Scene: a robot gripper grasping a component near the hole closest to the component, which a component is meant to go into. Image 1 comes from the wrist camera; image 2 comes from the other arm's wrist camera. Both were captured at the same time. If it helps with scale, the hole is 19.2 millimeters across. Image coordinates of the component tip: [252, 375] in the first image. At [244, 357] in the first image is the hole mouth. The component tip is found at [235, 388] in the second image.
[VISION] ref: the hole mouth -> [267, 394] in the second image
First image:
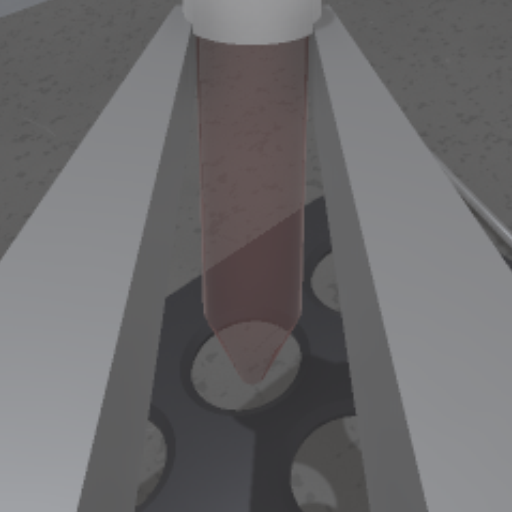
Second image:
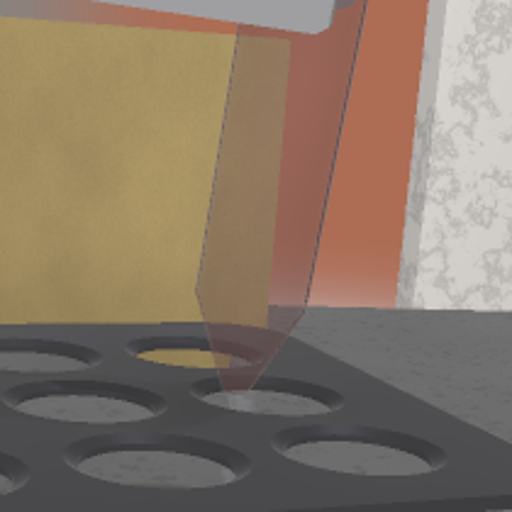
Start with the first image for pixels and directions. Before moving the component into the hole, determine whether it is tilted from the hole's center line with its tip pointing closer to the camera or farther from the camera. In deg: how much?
5° closer
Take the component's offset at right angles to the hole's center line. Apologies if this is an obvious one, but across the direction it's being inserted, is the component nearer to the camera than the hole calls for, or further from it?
nearer
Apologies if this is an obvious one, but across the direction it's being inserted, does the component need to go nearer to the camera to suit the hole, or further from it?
further
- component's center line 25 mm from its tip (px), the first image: [252, 248]
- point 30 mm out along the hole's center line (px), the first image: [208, 223]
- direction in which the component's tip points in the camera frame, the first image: [0.00, 0.93, 0.36]
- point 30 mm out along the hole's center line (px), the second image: [285, 184]
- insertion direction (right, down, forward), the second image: [-0.08, 0.96, 0.25]
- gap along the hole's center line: 0.6 mm
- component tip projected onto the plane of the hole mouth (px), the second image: [234, 392]
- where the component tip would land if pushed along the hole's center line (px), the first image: [253, 378]
